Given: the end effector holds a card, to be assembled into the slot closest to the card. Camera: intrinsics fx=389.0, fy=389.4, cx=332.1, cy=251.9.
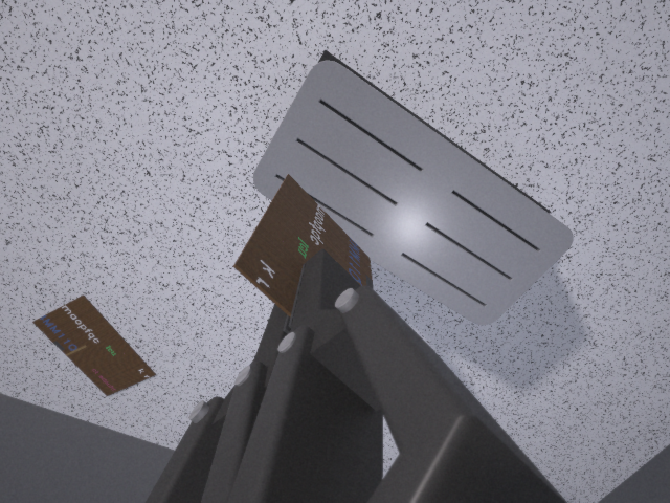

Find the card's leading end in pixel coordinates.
(330, 218)
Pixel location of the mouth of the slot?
(325, 206)
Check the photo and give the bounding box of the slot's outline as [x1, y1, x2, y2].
[277, 175, 371, 235]
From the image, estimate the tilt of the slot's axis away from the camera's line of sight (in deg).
19°
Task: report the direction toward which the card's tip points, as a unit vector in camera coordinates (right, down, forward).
[0.04, -0.43, 0.90]
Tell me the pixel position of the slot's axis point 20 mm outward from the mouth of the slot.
(323, 221)
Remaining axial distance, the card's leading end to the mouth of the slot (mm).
11.3 mm
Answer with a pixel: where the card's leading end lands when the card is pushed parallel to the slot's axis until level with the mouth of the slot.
(331, 210)
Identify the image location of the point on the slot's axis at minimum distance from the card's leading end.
(324, 214)
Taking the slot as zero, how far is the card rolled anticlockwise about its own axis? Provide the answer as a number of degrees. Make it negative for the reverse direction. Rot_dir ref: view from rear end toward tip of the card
-15
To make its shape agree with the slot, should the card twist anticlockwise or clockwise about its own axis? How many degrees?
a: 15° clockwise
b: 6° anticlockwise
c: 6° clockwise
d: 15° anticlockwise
d
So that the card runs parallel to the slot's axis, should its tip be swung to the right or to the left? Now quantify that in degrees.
0°
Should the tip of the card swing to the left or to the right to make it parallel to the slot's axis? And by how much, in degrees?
0°
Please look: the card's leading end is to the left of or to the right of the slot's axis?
right
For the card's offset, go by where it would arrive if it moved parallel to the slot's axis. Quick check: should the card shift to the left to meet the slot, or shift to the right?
It should shift to the left.
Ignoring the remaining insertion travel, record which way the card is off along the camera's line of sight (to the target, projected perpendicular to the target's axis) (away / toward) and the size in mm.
Away, 1.2 mm
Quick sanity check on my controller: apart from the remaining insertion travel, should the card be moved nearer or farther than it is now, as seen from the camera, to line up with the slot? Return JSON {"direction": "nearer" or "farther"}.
{"direction": "nearer"}
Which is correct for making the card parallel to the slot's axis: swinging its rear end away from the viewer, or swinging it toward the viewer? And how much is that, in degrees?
0°
